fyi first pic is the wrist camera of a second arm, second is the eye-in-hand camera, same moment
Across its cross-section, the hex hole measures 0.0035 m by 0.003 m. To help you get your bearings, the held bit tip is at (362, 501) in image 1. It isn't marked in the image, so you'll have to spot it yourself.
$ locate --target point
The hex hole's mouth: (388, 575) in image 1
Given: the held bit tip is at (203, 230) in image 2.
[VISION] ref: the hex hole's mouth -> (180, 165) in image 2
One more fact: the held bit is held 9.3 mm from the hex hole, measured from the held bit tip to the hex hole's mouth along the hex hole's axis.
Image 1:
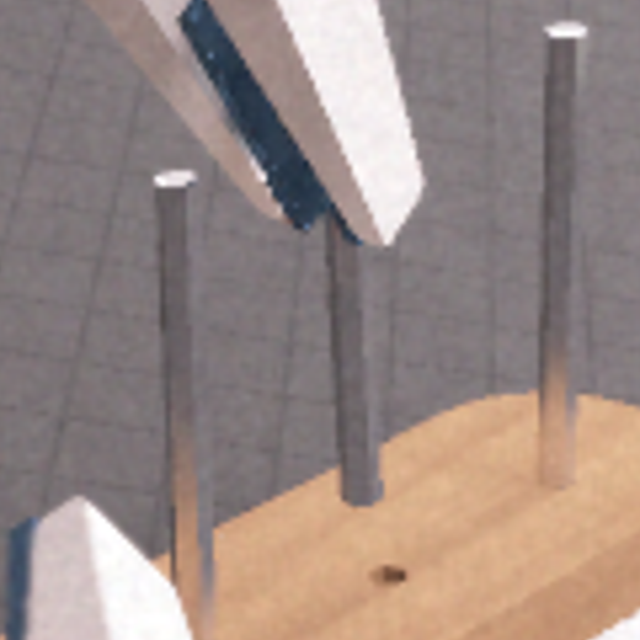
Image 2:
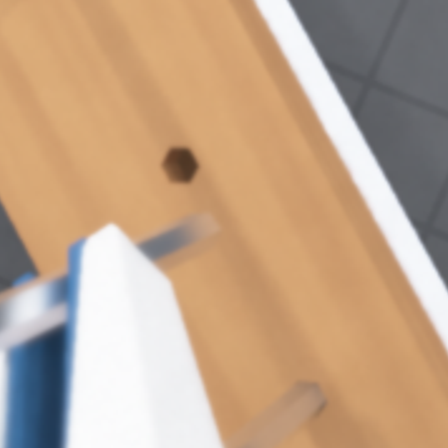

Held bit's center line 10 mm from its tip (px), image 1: (355, 376)
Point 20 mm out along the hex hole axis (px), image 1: (387, 336)
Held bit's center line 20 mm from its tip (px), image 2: (96, 279)
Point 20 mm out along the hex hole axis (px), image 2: (88, 192)
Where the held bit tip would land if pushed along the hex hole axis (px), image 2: (239, 216)
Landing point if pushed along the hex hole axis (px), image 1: (362, 612)
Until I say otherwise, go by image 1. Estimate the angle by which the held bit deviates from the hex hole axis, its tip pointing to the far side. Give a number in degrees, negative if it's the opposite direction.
-2
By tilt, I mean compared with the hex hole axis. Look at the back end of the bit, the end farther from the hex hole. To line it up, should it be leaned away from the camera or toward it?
Toward it
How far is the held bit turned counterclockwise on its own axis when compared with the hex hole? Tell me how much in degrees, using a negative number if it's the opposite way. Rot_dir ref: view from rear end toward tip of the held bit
7
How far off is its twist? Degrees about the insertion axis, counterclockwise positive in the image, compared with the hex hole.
+7
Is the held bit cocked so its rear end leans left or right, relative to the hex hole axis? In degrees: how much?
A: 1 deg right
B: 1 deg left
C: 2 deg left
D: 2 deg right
C
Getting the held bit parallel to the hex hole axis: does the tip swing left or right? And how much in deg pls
2 deg left
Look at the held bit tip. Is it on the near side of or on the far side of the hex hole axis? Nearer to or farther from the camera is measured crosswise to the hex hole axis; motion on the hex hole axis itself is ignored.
Near side
